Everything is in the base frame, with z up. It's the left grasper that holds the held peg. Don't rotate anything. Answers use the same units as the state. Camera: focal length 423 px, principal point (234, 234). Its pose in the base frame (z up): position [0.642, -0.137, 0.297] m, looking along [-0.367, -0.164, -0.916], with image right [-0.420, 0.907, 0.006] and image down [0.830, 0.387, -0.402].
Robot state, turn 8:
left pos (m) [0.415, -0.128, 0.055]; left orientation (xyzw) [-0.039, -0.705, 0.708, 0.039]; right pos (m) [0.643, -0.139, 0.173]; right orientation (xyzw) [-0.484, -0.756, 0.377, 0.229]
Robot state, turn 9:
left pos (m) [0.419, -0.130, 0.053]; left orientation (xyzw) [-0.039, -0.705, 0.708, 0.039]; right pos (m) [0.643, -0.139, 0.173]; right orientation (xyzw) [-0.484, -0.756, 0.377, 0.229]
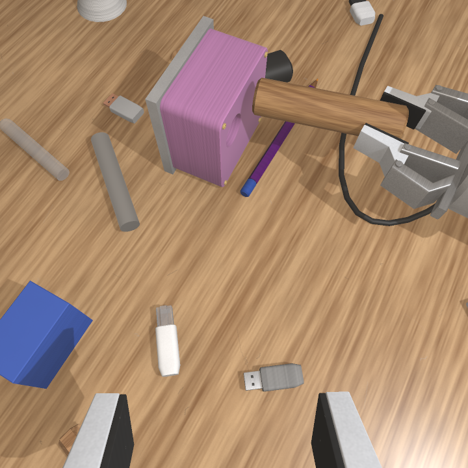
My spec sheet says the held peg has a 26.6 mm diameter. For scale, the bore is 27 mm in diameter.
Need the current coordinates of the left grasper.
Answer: [0.419, -0.130, 0.053]
